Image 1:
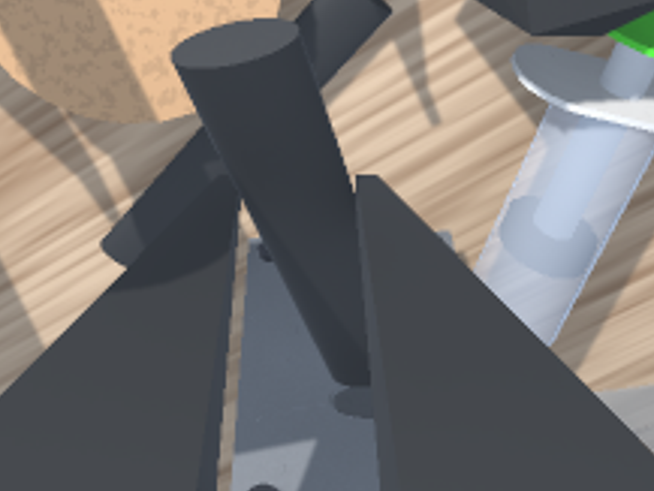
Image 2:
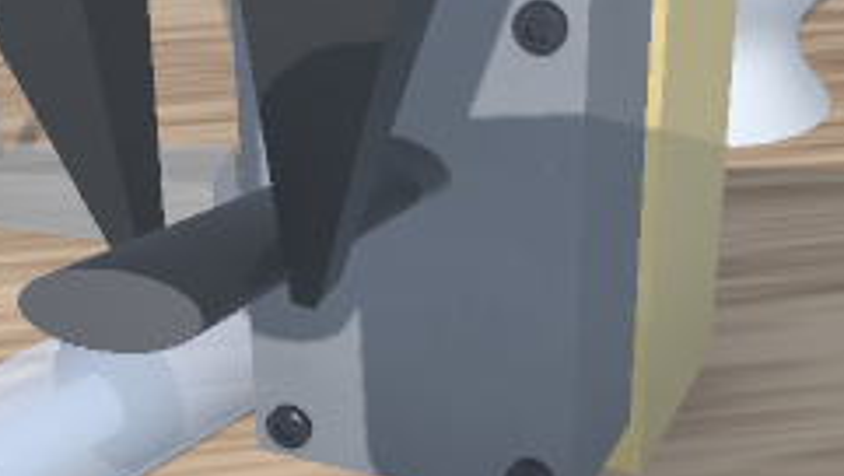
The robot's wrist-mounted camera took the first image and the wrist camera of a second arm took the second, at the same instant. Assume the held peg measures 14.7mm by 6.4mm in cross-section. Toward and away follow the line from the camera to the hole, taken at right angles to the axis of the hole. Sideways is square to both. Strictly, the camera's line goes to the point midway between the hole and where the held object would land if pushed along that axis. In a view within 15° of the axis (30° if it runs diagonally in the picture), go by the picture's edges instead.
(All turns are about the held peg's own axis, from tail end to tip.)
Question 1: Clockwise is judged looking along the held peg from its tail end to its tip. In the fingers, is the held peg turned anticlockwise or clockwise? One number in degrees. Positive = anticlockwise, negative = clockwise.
4
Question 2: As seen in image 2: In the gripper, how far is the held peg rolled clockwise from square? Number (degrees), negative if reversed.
-4
